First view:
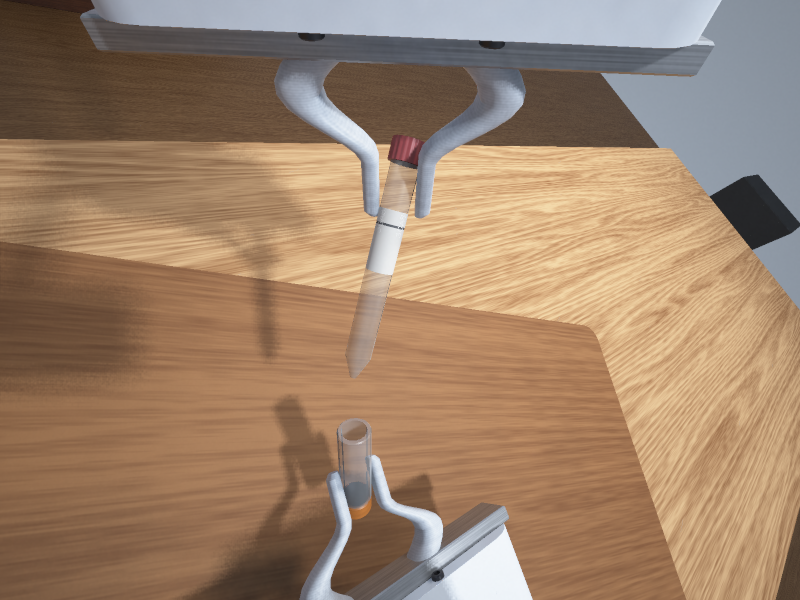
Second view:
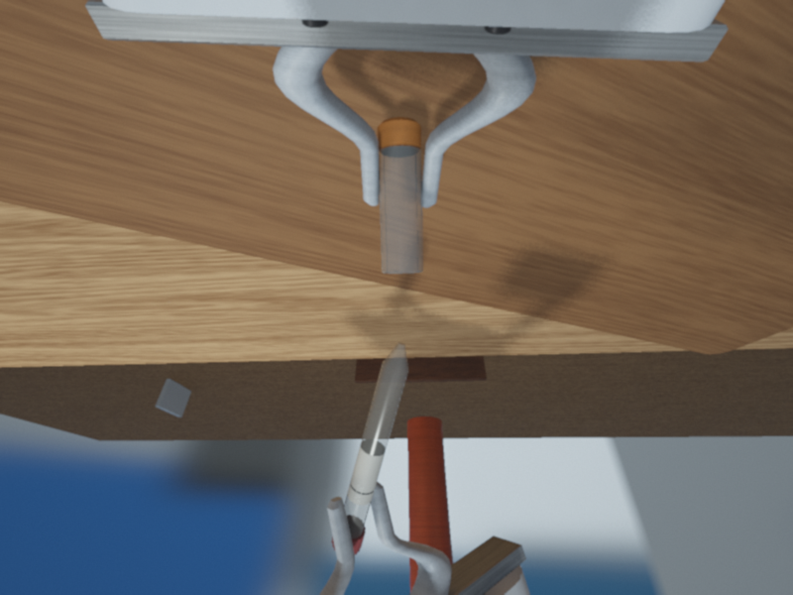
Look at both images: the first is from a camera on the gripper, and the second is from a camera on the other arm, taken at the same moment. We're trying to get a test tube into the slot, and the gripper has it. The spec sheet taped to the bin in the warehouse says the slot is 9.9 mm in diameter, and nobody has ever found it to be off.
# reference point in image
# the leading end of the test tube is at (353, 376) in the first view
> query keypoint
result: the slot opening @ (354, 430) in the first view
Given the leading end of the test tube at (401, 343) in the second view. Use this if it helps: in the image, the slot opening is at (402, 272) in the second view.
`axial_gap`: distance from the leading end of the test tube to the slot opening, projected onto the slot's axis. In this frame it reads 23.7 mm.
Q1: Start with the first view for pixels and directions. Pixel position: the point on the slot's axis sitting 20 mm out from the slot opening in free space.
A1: (352, 388)
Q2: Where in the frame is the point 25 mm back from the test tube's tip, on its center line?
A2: (369, 310)
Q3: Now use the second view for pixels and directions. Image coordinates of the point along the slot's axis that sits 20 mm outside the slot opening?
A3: (404, 333)
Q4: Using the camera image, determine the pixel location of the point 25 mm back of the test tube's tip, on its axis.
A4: (383, 411)
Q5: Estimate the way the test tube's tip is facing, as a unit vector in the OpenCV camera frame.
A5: [0.26, -0.95, -0.17]
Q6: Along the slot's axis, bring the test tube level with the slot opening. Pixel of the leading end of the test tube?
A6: (399, 272)
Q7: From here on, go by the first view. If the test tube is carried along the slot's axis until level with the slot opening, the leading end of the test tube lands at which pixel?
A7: (354, 426)
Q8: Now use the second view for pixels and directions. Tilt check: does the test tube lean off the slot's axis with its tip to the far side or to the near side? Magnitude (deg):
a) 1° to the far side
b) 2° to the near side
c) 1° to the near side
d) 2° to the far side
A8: b
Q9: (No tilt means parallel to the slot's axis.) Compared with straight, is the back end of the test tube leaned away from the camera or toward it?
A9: Away from the camera
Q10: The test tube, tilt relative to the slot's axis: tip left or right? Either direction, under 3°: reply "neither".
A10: Right
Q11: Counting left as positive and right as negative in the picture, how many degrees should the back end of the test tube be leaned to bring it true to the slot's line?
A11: -16°
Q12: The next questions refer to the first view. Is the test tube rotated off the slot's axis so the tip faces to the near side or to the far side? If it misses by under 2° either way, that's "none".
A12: Near side
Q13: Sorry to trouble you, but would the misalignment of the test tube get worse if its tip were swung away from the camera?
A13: No
